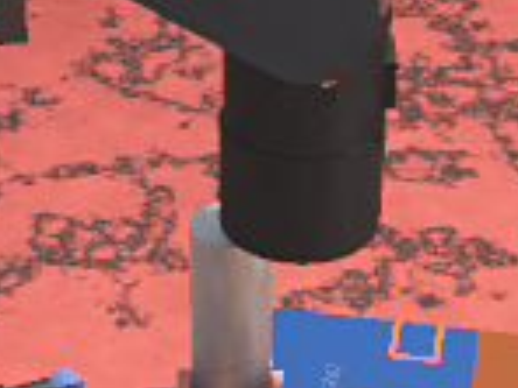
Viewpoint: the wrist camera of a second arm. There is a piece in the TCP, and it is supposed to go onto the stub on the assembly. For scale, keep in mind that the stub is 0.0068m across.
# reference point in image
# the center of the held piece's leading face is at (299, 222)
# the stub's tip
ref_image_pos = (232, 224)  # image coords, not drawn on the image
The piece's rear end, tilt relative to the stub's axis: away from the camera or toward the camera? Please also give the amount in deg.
0°

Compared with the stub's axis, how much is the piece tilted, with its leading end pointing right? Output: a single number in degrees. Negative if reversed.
+1

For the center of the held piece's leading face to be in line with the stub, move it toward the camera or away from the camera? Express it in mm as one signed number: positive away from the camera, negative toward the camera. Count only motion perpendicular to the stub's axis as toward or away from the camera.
0
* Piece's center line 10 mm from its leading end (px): (303, 108)
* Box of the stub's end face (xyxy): [189, 202, 274, 247]
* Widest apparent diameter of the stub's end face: 85 px
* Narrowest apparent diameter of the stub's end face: 45 px
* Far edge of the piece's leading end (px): (299, 181)
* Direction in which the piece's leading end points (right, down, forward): [-0.01, 0.77, 0.64]

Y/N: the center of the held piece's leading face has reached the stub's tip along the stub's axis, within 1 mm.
Yes
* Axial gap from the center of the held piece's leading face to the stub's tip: 1 mm
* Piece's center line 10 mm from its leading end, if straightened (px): (304, 107)
